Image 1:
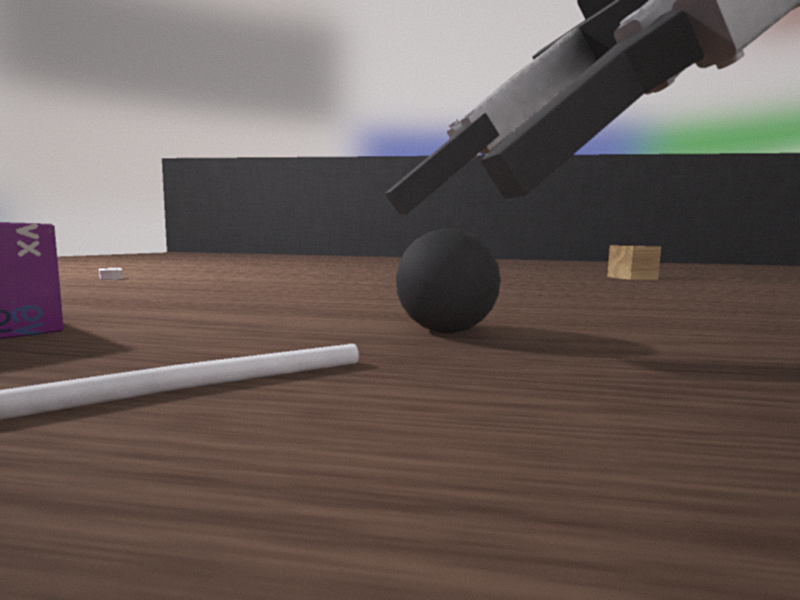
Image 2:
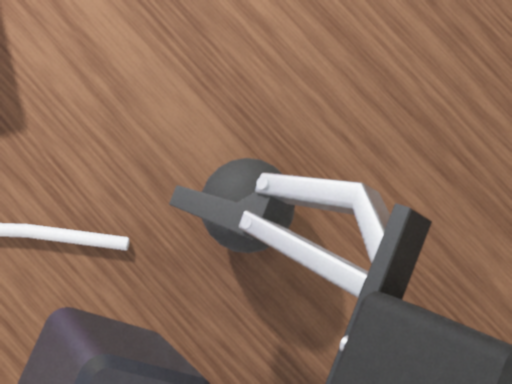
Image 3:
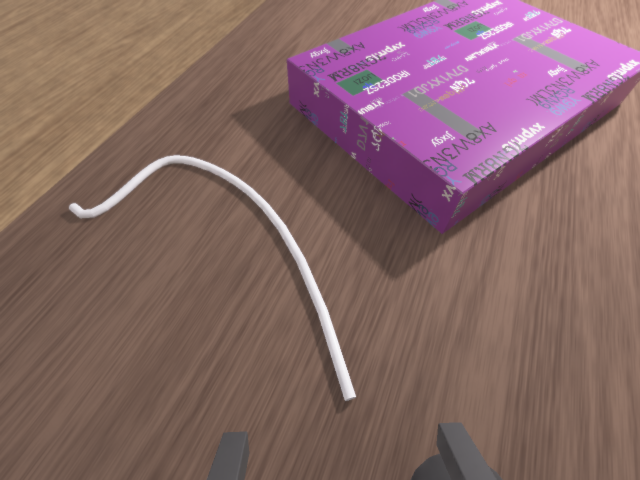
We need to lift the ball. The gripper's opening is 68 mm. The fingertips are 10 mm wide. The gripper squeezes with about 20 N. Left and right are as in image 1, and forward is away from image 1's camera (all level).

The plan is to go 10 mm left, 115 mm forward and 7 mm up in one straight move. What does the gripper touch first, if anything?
Nothing
